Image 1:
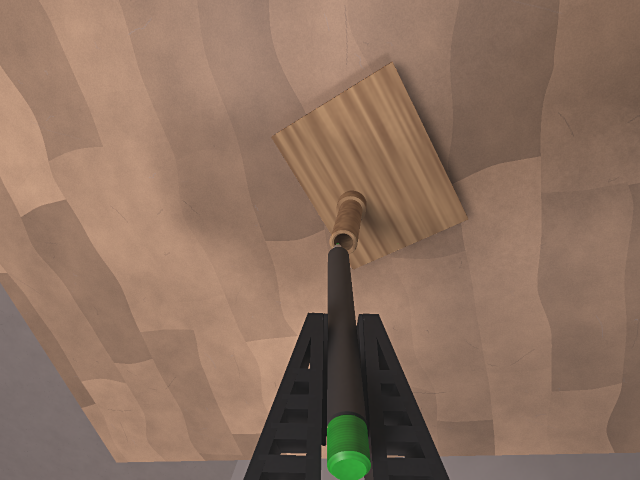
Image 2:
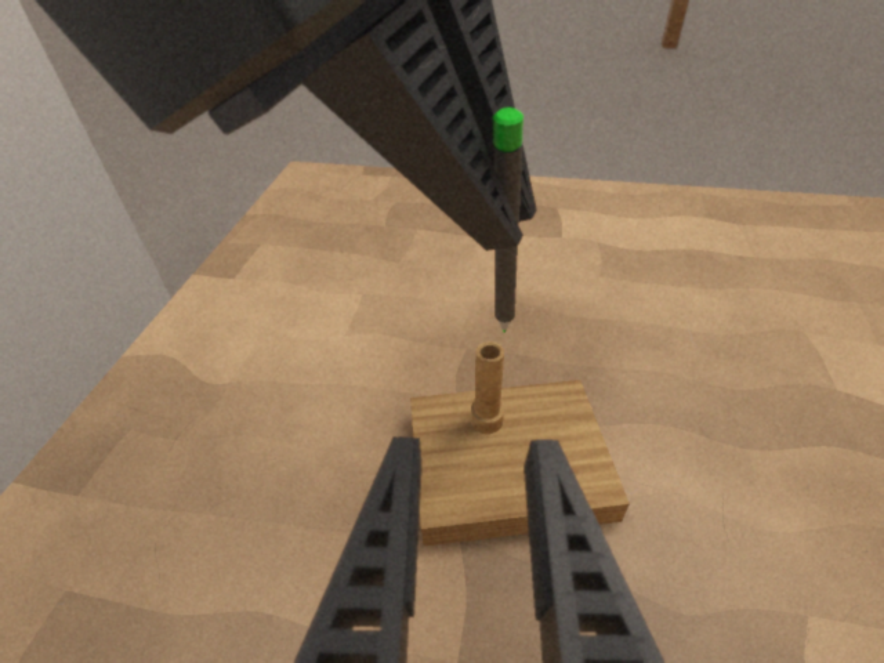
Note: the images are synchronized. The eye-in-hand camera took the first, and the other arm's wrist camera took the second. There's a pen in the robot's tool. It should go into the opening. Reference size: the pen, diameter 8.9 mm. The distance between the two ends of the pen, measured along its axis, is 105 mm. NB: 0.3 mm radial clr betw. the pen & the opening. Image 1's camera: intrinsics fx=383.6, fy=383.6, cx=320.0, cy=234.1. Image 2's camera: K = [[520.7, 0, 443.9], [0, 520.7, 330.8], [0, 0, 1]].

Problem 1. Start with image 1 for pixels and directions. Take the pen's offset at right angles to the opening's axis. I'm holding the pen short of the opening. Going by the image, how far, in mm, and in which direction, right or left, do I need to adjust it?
2 mm, right
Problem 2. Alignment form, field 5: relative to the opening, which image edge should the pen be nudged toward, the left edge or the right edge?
Right edge
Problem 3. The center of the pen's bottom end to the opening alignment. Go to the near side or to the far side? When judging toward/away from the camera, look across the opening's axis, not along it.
Far side
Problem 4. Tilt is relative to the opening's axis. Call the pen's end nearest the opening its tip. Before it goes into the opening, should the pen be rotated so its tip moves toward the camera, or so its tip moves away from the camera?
It should be rotated so its tip moves toward the camera.
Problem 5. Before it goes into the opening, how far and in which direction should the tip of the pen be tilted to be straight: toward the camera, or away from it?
2° toward the camera
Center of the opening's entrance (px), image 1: (343, 243)
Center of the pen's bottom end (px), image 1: (337, 243)
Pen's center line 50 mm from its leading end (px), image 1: (341, 309)
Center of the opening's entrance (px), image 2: (490, 351)
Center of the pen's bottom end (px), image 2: (504, 332)
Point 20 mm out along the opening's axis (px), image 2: (491, 320)
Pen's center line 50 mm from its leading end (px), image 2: (506, 250)
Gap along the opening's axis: 14 mm
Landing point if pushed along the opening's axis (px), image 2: (503, 352)
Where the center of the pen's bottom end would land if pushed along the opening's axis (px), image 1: (340, 231)
